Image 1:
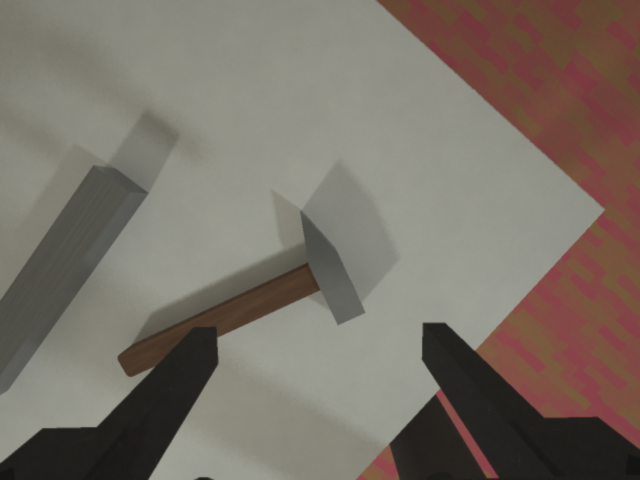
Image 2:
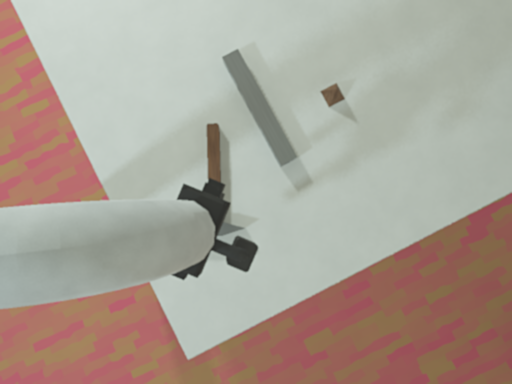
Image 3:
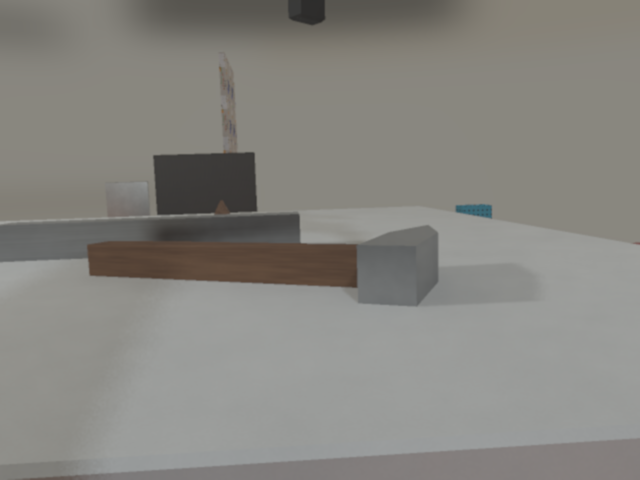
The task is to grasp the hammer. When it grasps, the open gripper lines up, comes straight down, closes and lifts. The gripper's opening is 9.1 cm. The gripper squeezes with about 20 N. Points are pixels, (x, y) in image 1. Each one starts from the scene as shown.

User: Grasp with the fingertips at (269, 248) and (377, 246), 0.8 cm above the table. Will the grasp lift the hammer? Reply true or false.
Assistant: true

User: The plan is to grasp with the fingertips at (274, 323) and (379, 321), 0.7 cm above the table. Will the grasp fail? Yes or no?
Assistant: Yes

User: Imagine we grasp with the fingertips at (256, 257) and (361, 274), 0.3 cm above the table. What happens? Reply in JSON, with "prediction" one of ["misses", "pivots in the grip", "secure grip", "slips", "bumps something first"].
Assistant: {"prediction": "secure grip"}
